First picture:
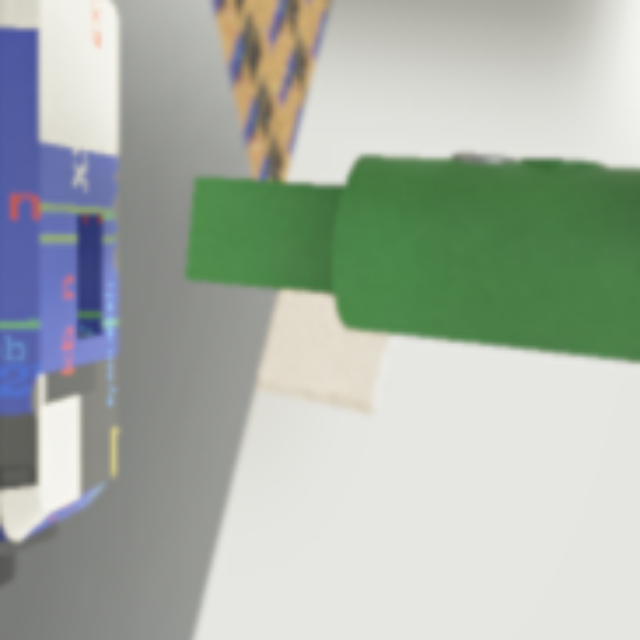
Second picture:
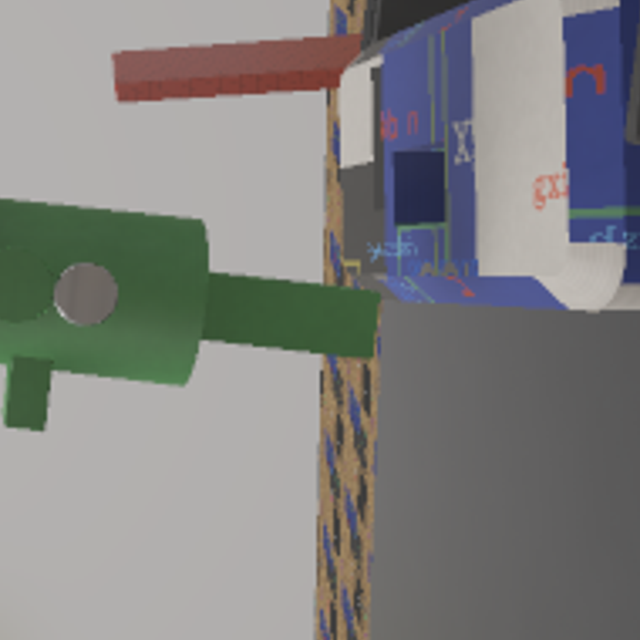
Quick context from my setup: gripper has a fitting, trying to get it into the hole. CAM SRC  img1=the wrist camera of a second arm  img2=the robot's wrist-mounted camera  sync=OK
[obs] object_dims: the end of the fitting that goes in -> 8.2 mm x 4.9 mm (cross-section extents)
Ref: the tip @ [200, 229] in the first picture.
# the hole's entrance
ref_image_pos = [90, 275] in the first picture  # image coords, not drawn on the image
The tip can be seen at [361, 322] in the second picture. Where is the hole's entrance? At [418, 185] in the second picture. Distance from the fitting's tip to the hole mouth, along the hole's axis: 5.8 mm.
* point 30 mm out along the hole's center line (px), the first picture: [531, 280]
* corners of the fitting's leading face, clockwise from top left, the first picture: [194, 178], [215, 182], [206, 278], [185, 277]
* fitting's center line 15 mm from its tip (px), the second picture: [153, 298]
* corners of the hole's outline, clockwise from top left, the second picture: [392, 151], [444, 140], [446, 222], [394, 226]
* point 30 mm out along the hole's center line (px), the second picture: [22, 192]
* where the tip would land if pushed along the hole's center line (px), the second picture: [441, 321]
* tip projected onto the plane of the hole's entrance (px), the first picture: [129, 229]

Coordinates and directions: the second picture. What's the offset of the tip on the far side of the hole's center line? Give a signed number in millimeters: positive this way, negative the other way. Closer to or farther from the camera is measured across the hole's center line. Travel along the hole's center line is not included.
-3.6

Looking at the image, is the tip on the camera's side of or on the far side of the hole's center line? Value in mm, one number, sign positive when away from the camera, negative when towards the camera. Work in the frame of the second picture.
-3.6

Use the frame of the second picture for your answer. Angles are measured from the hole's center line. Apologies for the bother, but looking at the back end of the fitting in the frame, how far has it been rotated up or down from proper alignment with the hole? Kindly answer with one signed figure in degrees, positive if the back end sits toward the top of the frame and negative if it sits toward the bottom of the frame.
+7°

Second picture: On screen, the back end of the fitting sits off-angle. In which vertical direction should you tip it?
Down

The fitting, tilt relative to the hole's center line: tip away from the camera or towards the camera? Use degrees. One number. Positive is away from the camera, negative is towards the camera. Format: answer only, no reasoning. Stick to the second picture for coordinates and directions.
-5

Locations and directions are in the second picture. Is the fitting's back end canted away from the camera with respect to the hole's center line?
yes

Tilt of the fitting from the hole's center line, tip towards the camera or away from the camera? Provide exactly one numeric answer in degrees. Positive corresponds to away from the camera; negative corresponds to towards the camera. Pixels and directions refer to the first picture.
7

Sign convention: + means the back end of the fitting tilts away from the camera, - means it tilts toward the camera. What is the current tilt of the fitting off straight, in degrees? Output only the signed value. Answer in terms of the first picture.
-7

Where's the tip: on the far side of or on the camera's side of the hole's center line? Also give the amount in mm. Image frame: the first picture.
10.2 mm to the far side

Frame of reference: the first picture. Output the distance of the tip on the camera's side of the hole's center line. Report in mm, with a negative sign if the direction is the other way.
-10.2
